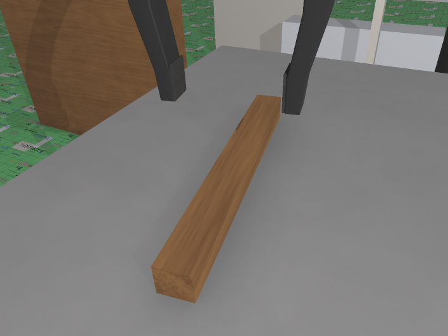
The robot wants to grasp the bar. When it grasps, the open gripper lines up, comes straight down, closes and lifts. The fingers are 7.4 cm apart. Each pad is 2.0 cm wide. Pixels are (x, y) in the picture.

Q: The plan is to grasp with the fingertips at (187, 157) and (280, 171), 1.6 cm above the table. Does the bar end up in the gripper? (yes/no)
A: yes
